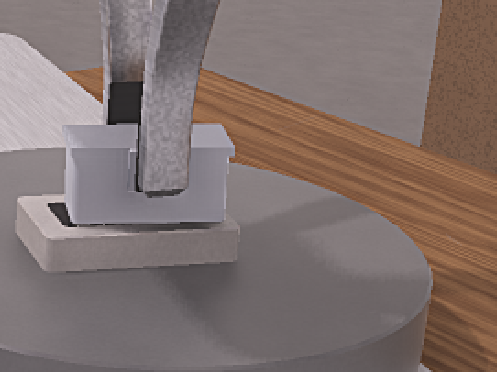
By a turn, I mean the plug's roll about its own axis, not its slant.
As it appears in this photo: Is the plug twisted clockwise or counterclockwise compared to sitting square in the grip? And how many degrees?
clockwise, 10°
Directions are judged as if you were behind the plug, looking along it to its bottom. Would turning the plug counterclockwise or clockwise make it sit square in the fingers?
counterclockwise
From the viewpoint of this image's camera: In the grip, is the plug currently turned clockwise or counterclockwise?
clockwise
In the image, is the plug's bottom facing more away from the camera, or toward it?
away
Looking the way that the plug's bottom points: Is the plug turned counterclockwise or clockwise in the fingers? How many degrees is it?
clockwise, 10°
